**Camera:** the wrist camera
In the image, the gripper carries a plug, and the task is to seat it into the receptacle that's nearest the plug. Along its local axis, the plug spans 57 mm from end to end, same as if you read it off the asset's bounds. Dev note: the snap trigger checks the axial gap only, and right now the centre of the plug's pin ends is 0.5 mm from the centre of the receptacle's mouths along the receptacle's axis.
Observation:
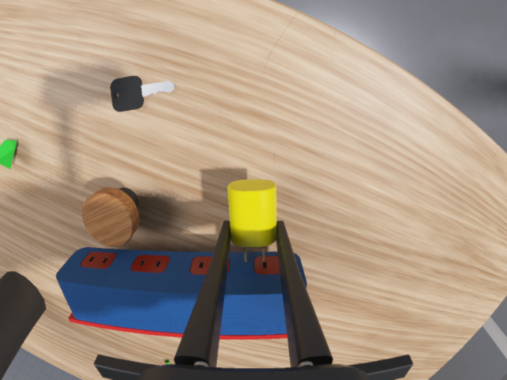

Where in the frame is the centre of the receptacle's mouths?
(273, 264)
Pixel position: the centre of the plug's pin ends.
(254, 260)
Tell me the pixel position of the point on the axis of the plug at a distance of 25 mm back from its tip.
(253, 229)
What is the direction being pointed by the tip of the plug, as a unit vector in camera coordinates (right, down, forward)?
[0.03, 0.95, 0.31]
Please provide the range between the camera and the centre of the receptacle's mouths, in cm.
20.1 cm
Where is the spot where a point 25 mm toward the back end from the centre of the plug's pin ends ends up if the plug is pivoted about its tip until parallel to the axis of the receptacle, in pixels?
(254, 229)
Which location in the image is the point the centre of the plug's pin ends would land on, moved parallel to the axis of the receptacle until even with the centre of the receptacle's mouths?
(254, 260)
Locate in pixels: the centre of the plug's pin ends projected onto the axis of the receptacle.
(273, 263)
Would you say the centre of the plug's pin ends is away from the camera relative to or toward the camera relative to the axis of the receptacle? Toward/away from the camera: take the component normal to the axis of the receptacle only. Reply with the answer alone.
Away
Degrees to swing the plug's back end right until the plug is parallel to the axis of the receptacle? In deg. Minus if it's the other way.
1.9
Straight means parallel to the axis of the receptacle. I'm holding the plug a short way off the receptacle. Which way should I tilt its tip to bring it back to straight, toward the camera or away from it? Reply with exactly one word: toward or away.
away
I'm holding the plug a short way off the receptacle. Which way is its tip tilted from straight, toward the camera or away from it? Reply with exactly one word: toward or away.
toward
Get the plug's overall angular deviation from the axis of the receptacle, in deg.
3.6
